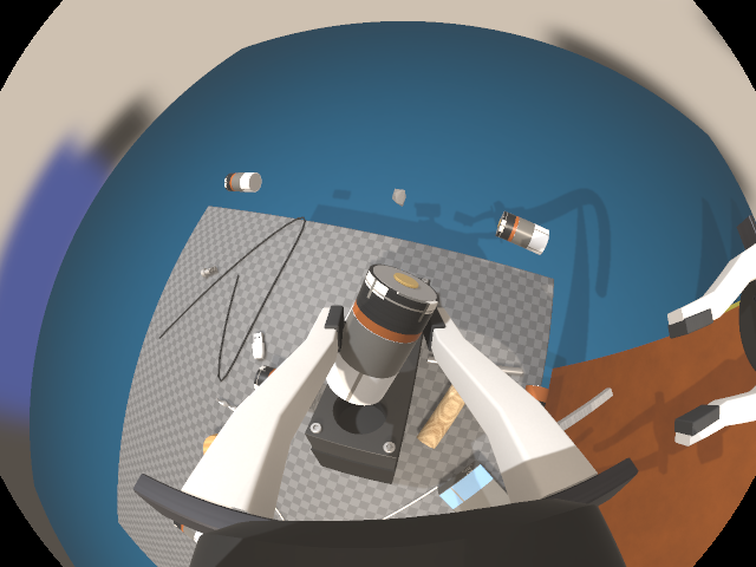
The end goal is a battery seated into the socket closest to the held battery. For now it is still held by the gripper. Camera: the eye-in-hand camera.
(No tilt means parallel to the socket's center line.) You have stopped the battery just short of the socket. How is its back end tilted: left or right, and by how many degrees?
Right, 23°
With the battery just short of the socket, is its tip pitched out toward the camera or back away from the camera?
Out toward the camera
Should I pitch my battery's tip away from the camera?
Yes.
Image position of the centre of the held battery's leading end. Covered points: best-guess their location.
(355, 381)
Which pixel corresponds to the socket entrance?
(360, 409)
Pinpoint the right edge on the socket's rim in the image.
(388, 406)
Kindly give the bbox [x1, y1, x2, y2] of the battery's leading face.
[325, 360, 384, 405]
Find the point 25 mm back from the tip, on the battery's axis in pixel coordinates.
(373, 346)
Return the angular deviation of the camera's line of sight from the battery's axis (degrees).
49
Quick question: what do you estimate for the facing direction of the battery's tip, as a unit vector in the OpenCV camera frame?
[-0.38, 0.86, 0.34]
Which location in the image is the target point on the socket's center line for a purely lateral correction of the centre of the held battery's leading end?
(358, 382)
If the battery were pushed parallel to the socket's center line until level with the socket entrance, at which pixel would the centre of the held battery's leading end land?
(358, 408)
